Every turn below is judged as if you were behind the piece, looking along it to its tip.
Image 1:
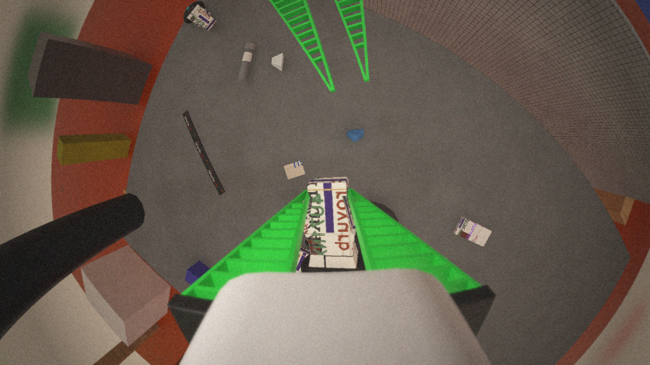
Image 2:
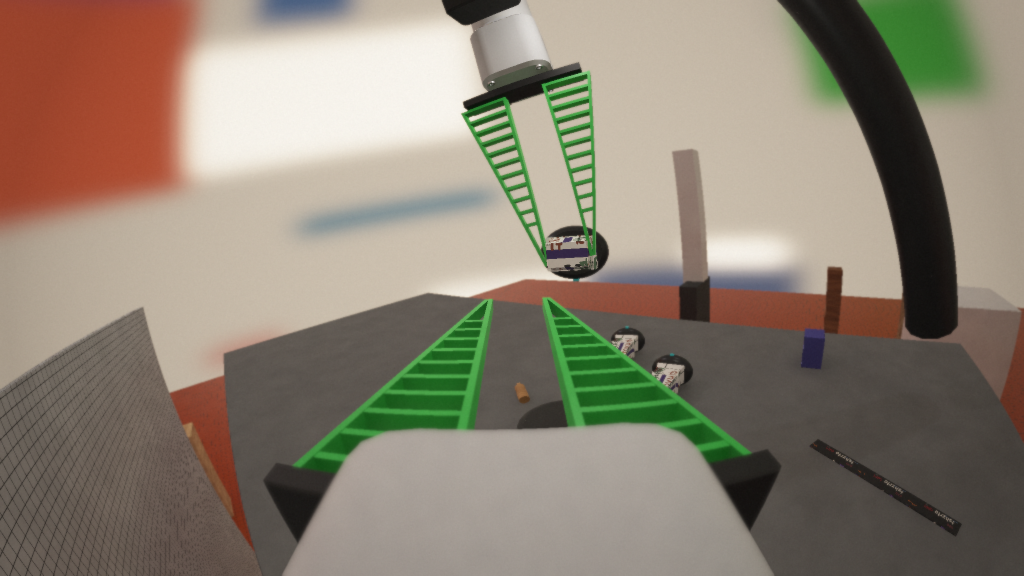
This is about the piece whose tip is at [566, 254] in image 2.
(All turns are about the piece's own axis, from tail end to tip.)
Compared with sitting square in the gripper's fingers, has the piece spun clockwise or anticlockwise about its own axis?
anticlockwise
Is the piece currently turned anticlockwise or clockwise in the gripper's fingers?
anticlockwise
